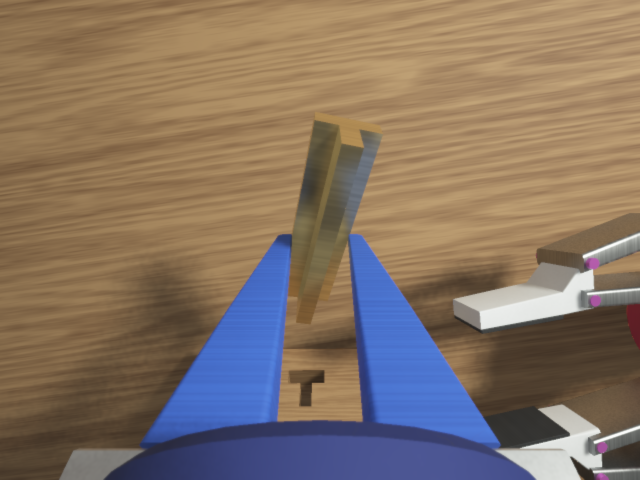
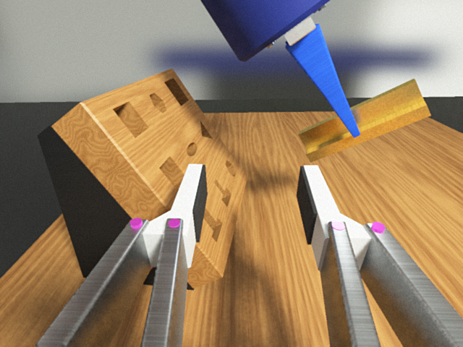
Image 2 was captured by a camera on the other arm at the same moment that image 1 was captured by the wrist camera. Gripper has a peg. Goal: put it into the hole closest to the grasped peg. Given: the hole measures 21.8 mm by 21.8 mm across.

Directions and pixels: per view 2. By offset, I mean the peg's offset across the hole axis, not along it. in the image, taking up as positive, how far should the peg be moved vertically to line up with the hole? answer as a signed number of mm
-2.3 mm
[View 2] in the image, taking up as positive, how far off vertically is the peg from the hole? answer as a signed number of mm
+2.3 mm
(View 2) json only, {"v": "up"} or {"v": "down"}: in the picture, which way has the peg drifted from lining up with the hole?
{"v": "up"}
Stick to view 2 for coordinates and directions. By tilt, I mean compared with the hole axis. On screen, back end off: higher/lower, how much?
Lower, 4°
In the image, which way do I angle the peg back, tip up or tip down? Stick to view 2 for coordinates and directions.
Tip down
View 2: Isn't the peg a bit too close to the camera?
Yes
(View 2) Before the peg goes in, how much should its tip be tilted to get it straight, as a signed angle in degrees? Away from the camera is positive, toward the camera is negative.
-11°
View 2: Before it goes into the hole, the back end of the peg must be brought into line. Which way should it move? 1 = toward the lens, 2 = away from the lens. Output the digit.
2
